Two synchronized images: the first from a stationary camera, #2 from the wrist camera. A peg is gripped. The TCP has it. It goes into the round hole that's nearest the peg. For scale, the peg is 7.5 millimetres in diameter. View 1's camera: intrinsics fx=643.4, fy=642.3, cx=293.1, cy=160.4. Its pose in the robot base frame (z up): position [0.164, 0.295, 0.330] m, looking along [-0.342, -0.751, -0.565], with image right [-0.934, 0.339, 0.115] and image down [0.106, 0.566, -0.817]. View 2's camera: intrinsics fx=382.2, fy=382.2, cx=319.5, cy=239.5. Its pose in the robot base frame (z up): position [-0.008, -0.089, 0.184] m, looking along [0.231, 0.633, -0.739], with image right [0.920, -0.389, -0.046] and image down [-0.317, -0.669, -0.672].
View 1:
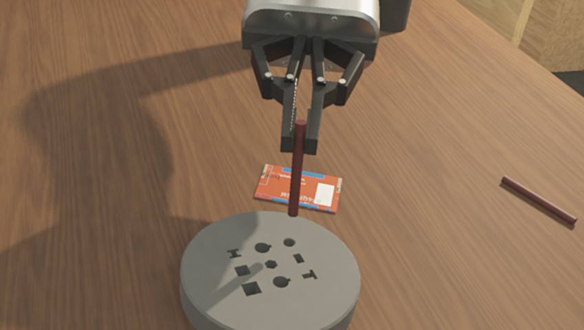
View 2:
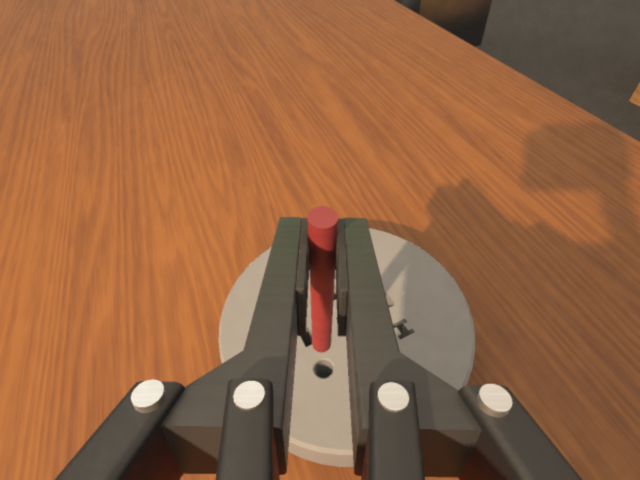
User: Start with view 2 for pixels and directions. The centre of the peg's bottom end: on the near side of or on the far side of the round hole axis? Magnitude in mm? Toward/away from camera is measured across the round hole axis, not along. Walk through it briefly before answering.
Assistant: View 2: tip at (321, 343), round hole at (323, 368)
View 1: tip at (292, 214), round hole at (289, 242)
Let g be the gap along the axis, d the offset away from view 2's camera, and s the offset to the right in view 2
s ≈ 0.1 mm
In view 2 it looks 9.2 mm out along the axis: 0.4 g + 0.91 d = 9.2
In view 1 it looks 19.7 mm out along the axis: 0.75 g - 0.66 d - 0.08 s = 19.7
Solving: g = 25.4 mm, d = -1.0 mm
Answer: 1.0 mm to the near side
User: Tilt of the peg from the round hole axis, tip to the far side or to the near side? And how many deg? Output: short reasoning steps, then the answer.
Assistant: If it were straight, the peg would be seen about 27° from end-on
It's seen about 24° from end-on
Its back end leans 27 - 24 = 3° to the near side, so its tip points to the far side
Answer: 3° to the far side
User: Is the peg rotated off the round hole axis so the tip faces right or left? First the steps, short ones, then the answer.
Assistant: Tip at (321, 343)
50 mm back along its center line: (322, 270)
If it were straight, that would be at (314, 263)
The difference has a component of 7.2 px right
At about 3.41 px/mm, that's 7.2 / 3.41 = 2.1 mm
Its back end leans asin(2.1 / 50) = 2° that way, so its tip points left
Answer: left
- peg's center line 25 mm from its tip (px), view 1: (295, 184)
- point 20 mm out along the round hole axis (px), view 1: (292, 221)
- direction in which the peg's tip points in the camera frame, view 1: [-0.07, 0.85, 0.52]
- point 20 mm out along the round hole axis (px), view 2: (321, 347)
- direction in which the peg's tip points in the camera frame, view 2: [0.00, 0.63, 0.77]
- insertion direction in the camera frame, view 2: [0.05, 0.67, 0.74]
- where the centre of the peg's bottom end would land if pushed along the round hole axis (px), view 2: (324, 370)
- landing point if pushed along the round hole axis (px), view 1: (288, 241)
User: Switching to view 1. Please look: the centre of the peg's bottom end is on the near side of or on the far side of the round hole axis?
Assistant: far side
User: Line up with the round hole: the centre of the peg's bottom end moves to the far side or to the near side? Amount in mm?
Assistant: 1.1 mm to the near side
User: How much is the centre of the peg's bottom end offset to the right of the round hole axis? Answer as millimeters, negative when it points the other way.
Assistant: -0.2
